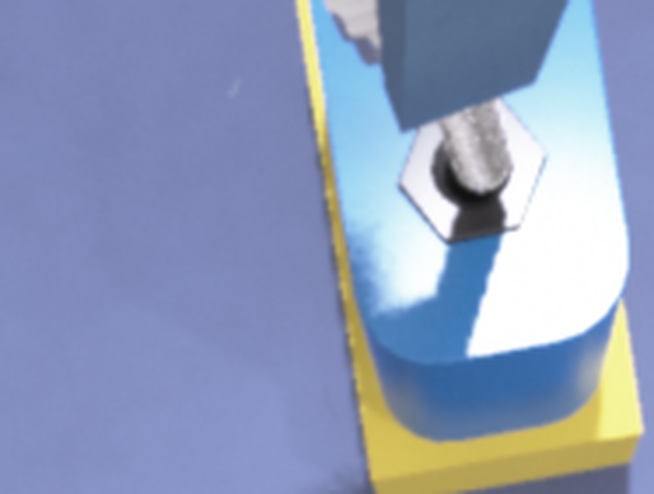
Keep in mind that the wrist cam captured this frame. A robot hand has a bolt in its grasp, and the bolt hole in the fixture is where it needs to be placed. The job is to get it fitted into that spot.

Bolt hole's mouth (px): [472, 167]
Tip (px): [483, 159]
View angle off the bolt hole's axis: 29.2°
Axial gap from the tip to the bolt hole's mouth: 7.9 mm
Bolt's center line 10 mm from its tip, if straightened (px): [482, 113]

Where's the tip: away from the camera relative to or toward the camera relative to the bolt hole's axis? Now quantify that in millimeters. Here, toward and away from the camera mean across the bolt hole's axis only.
3.5 mm toward

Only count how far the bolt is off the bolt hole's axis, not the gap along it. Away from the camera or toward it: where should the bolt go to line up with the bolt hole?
Away from it

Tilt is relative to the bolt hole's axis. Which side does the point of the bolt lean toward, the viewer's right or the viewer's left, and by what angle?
The viewer's right, 6.9°

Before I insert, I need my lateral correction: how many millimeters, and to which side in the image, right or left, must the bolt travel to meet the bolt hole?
1.6 mm, left

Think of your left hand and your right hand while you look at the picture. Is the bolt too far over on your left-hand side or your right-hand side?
It's too far over on the right-hand side.

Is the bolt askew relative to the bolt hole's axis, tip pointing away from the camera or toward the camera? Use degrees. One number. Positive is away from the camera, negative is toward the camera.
+8.5

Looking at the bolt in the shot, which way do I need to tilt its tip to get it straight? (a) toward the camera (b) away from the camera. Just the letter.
a
